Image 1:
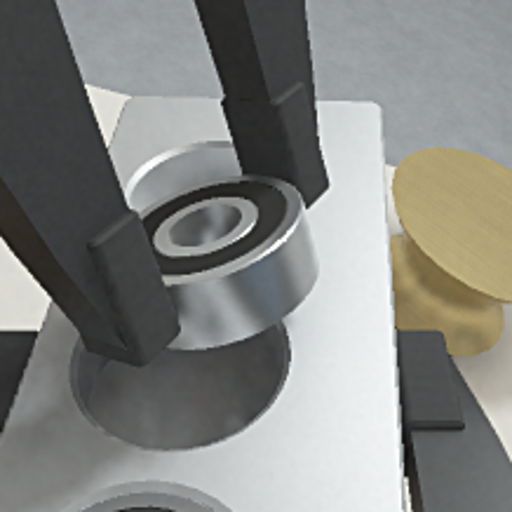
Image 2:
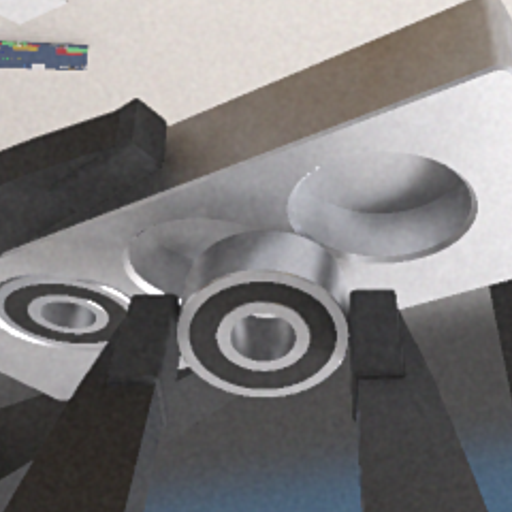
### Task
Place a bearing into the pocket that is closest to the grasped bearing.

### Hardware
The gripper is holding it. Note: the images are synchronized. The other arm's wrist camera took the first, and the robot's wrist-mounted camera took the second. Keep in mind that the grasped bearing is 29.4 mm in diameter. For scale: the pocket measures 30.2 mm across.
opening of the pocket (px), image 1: [181, 354]
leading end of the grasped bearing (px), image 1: [224, 284]
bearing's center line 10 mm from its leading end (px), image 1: [206, 228]
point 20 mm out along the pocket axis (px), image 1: [169, 255]
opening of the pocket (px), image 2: [210, 268]
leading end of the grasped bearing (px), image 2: [266, 294]
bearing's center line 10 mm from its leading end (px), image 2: [263, 335]
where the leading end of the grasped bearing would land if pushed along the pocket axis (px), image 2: [269, 269]
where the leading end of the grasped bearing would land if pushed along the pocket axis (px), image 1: [226, 307]
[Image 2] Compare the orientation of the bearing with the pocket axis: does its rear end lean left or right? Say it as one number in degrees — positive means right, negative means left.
-1
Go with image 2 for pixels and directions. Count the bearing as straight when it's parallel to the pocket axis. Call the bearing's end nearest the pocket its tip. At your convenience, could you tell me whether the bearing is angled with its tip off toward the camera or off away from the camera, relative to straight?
Away
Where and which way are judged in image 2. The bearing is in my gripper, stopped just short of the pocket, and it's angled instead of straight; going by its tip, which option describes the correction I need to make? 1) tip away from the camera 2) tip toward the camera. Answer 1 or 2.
2
